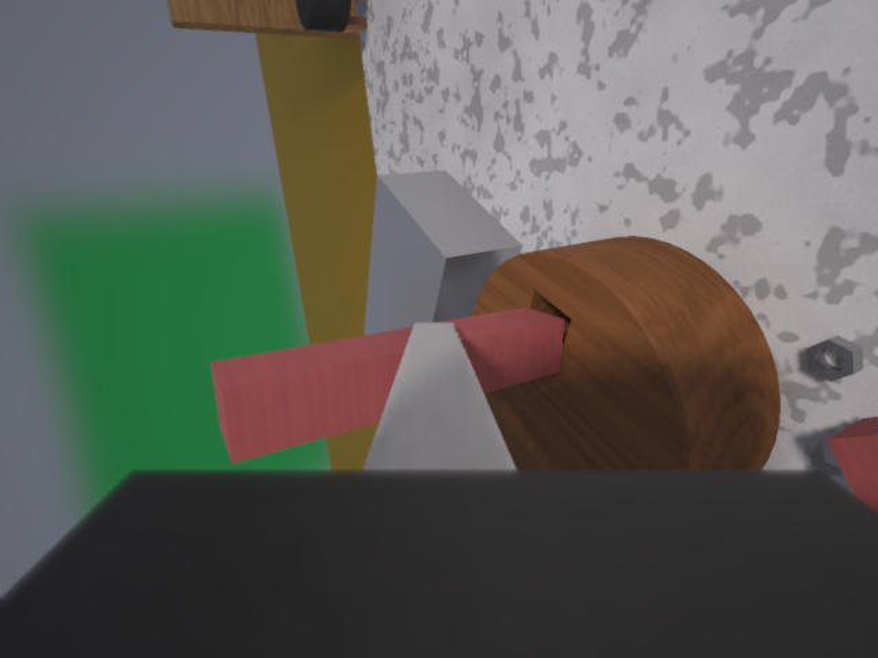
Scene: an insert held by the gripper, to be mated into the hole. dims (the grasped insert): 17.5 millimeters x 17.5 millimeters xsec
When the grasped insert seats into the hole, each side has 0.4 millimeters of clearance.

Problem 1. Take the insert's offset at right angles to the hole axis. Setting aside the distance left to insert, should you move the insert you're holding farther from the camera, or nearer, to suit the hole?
Farther
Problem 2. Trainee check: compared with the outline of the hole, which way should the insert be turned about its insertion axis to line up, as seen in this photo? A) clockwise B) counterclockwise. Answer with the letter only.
A
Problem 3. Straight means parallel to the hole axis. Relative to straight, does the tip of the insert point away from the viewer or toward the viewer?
away
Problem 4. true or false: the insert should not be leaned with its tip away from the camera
true
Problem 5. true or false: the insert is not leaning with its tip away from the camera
false
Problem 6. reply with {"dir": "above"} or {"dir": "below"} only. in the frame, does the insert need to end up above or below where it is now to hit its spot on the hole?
{"dir": "above"}
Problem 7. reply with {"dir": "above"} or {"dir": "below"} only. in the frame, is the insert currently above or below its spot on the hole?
{"dir": "below"}
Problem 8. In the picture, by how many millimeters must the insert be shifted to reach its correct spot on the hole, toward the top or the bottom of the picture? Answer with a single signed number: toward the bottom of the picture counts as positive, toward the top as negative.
-3.3 mm
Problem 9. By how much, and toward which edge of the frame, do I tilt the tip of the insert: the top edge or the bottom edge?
2° toward the top edge
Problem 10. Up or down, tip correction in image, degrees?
Up 2°
